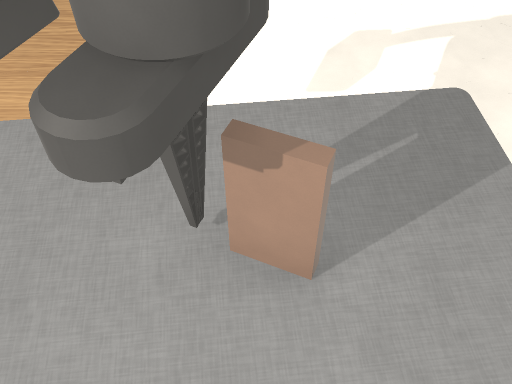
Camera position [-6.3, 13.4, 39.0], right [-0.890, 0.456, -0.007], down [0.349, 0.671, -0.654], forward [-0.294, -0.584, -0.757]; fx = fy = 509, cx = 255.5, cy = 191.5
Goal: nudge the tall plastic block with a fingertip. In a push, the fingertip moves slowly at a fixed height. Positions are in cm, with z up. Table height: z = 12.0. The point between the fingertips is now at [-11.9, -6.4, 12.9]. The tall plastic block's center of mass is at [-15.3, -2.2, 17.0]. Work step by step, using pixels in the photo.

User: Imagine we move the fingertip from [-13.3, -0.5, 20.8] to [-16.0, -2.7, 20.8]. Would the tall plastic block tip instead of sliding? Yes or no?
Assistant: Center of mass: [275, 206]
Path: [256, 196] to [284, 148]
The push is 8.8 cm up, and the edge of the base is 0.7 cm past the center of mass.
Tipping takes table friction over about 0.1, and most tables have more.
Answer: Yes
